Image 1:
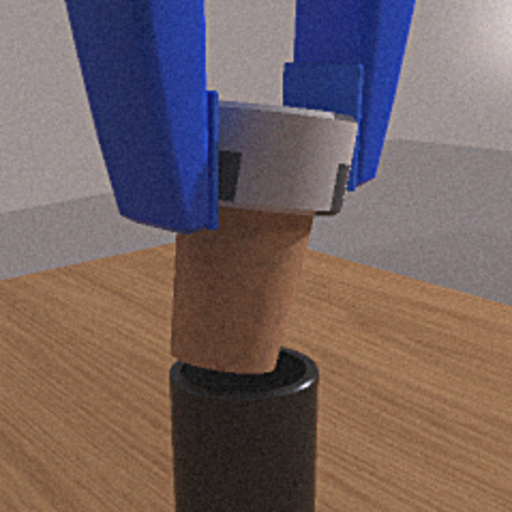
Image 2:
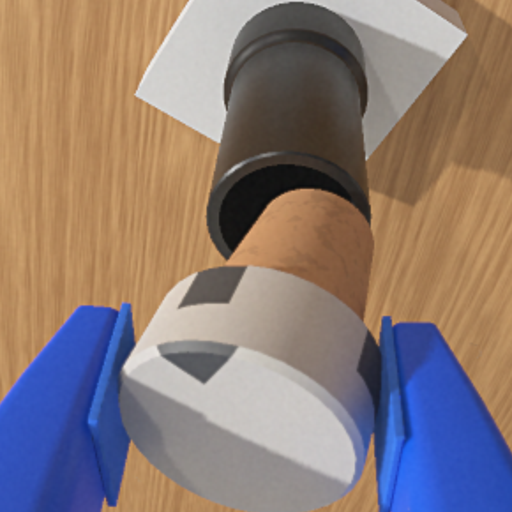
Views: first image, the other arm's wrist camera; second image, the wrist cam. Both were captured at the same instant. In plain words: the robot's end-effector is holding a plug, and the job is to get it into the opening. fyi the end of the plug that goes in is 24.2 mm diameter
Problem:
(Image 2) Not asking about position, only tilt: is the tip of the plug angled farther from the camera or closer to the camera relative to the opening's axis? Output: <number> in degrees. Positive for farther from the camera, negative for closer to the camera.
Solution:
1
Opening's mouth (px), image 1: [242, 368]
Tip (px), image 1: [221, 359]
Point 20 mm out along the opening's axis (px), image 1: [241, 269]
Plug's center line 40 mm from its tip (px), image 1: [256, 145]
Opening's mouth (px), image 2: [288, 223]
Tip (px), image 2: [316, 238]
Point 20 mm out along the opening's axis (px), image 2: [284, 299]
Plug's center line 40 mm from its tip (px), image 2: [247, 407]
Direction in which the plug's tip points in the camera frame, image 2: [0.21, -0.44, 0.87]
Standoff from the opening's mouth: 3.2 mm
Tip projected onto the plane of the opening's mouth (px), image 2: [316, 227]
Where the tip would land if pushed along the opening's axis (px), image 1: [222, 374]

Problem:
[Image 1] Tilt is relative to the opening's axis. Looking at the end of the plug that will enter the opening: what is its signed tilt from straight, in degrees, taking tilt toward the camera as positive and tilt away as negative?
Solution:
9°

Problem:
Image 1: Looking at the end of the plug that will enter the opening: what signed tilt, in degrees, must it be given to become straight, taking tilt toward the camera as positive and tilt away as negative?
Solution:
-9°
